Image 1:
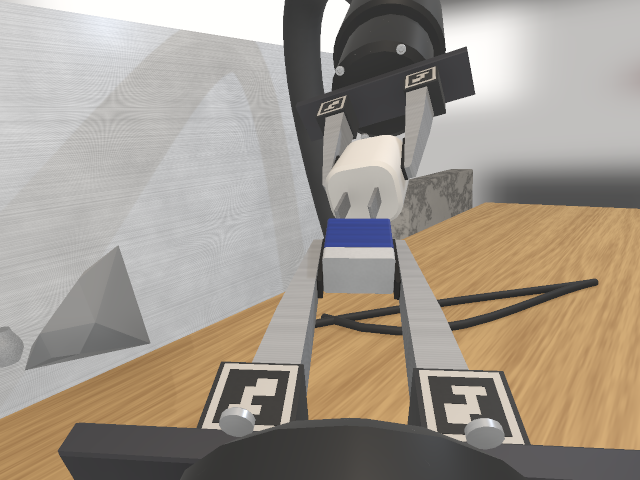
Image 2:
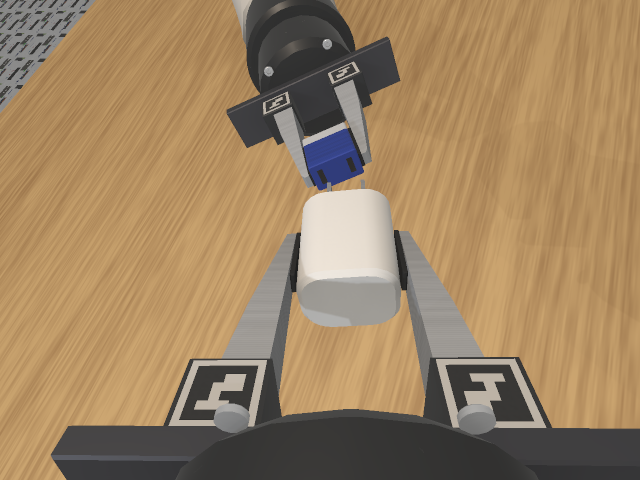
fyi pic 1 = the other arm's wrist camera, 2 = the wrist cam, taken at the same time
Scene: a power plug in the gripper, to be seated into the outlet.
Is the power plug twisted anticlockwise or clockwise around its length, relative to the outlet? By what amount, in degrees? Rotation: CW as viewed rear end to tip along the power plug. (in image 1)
clockwise, 14°
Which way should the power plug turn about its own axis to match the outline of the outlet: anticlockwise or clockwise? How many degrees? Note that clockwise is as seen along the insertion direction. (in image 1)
anticlockwise, 14°
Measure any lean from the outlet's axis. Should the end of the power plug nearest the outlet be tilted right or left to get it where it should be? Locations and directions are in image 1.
right
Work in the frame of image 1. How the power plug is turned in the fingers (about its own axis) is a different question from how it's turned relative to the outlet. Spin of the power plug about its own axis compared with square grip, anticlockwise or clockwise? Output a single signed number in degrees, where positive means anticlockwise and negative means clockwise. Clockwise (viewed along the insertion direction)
4
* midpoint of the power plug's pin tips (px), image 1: [354, 215]
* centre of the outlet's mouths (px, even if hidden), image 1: [358, 234]
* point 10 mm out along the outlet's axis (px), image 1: [358, 220]
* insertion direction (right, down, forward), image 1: [-0.08, 0.51, -0.85]
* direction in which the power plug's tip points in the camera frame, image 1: [-0.26, 0.49, -0.83]
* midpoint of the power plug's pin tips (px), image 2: [346, 187]
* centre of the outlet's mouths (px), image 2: [336, 170]
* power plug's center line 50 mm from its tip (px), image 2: [349, 291]
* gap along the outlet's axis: 13.1 mm
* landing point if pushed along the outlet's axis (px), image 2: [340, 169]
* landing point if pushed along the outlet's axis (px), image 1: [353, 234]
